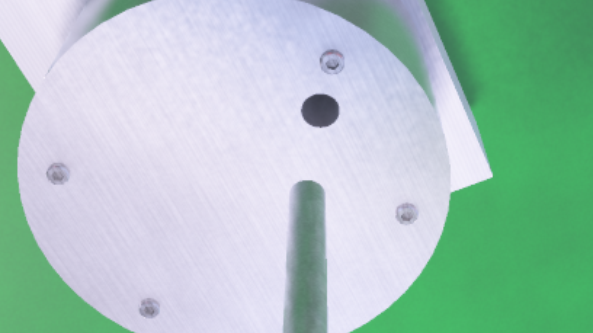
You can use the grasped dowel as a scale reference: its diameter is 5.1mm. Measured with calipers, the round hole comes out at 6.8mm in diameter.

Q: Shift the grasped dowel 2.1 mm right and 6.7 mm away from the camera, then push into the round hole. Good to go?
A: Yes. It's already straight, so go ahead.
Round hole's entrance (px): (320,110)
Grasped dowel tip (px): (307,195)
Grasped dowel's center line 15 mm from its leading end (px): (306,262)
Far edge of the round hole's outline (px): (320,127)
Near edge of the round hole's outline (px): (320,93)
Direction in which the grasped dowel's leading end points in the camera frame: [0.01, -0.47, 0.88]
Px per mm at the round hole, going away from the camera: 5.0
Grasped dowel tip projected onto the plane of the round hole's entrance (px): (308,76)
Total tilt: 0.2°
